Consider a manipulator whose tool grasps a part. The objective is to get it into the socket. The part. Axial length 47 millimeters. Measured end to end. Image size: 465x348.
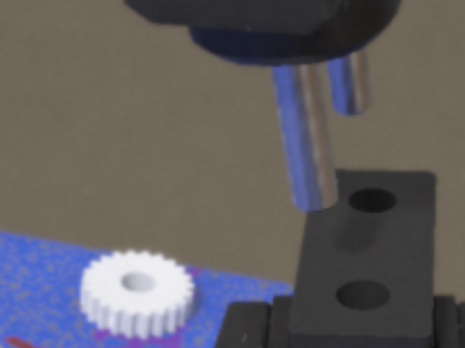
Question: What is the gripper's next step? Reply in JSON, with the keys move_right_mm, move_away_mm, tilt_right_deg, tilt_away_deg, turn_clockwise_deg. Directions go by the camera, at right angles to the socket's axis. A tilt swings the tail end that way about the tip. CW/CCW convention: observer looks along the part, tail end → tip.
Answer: {"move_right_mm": 3.2, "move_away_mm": -0.2, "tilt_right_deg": 6, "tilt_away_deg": 2, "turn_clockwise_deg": -7}
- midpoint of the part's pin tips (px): (336, 153)
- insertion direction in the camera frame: [0.00, 0.83, 0.56]
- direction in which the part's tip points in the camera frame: [0.11, 0.80, 0.59]
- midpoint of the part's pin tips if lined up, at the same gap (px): (368, 153)
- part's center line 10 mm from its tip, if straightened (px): (334, 62)
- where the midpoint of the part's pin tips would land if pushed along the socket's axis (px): (337, 244)
